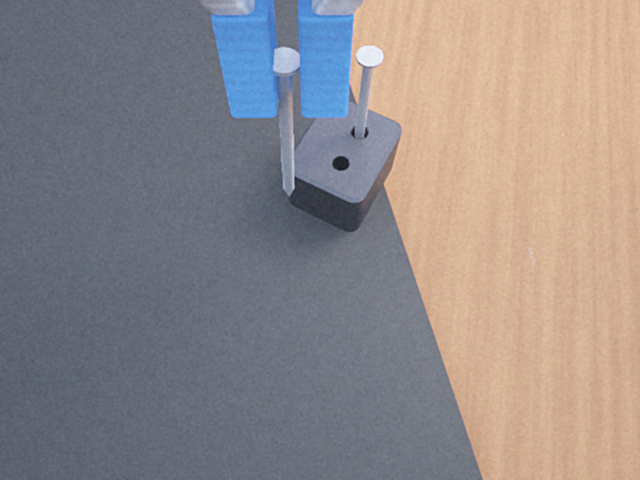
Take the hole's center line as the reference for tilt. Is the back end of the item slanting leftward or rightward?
It slants rightward.
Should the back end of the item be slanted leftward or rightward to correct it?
It should be slanted leftward.
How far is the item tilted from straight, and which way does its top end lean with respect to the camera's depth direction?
3 degrees, top end away from the camera
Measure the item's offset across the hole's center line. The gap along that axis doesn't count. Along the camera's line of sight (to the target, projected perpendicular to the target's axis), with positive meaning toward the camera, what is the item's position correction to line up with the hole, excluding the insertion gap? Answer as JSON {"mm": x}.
{"mm": -15.9}
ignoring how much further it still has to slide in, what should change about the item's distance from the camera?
make it farther
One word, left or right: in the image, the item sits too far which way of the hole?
left
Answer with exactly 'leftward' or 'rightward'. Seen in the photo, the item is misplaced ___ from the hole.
leftward
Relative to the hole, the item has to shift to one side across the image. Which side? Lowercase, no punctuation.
right
